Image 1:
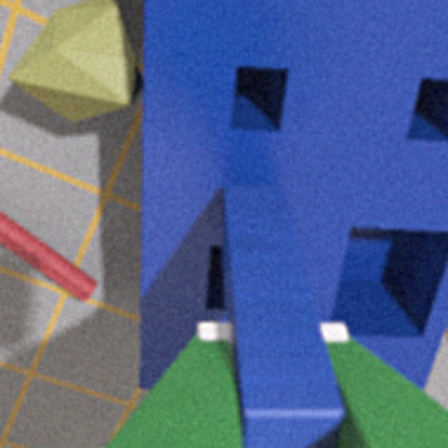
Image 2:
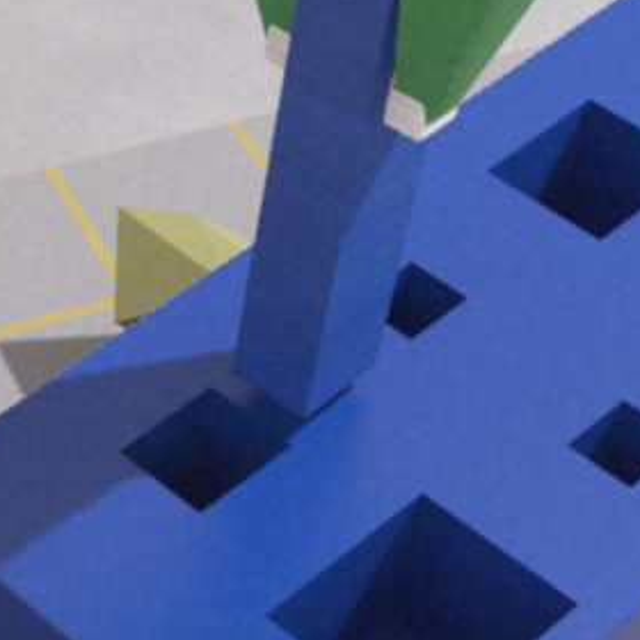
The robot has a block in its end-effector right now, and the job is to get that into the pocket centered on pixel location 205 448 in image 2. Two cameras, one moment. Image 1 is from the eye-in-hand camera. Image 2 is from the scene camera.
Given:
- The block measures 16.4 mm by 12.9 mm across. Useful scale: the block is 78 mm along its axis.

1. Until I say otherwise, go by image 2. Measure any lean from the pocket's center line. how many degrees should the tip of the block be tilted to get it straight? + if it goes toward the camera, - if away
-4°
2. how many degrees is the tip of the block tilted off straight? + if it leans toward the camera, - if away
+4°
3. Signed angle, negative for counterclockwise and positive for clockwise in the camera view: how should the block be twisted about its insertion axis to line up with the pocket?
3°
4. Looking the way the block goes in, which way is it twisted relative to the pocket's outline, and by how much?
Counterclockwise, 3°
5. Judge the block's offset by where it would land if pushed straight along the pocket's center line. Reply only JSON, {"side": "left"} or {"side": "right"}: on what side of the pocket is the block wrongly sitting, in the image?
{"side": "right"}
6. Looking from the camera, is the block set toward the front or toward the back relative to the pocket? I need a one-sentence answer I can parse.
It is set toward the back.
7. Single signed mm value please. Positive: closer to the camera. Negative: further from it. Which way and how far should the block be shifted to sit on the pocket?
15
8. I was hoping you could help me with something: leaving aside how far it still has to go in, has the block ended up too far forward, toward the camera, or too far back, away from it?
back
